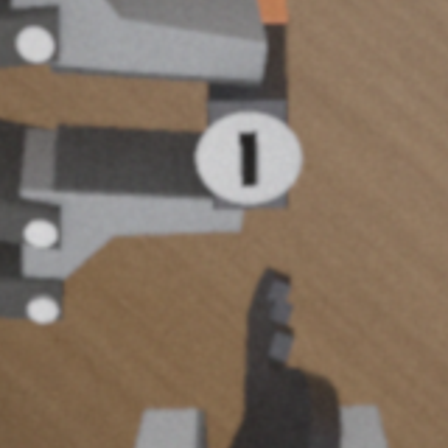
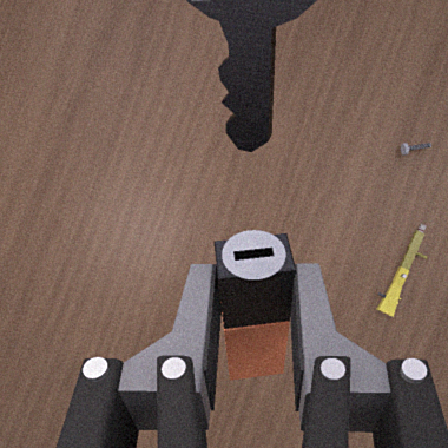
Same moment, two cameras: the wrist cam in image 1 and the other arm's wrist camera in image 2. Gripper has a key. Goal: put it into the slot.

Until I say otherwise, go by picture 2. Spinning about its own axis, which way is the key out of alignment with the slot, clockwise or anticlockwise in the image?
It's out clockwise.

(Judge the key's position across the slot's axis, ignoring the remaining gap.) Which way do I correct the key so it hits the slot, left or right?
right

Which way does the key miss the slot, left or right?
left

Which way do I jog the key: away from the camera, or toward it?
toward

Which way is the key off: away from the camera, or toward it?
away
